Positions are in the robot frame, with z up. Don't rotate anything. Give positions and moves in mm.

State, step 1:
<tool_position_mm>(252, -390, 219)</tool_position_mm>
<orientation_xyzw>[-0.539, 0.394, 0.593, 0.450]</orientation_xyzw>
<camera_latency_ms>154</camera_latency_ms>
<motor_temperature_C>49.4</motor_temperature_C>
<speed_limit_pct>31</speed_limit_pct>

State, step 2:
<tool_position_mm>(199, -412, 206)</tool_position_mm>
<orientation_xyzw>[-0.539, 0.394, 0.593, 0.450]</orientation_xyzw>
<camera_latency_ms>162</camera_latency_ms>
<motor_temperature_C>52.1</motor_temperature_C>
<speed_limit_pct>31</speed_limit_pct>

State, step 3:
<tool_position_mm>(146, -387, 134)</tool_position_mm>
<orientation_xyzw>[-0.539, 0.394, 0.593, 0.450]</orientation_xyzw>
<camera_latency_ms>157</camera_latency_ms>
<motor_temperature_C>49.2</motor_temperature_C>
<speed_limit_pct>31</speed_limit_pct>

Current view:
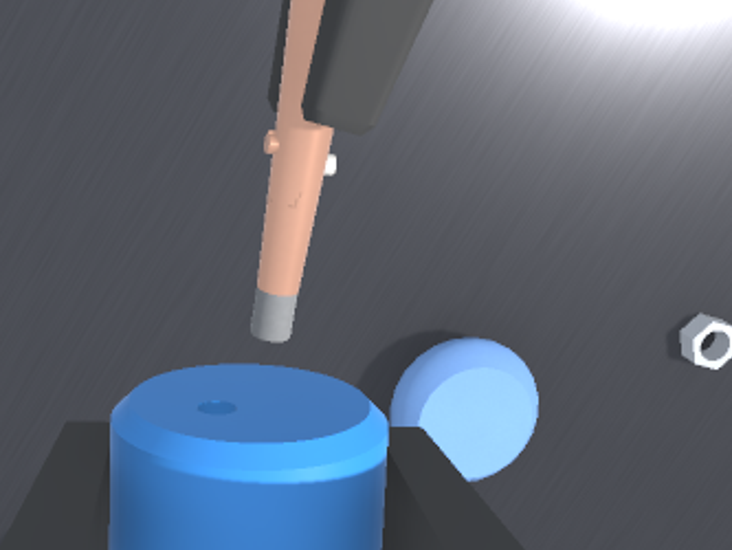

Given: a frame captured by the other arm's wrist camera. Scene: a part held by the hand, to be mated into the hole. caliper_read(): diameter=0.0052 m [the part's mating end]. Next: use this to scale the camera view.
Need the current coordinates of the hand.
(146, -387, 134)

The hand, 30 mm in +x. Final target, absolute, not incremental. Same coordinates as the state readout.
(176, -387, 134)

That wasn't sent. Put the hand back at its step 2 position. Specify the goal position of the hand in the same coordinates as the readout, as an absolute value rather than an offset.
(199, -412, 206)
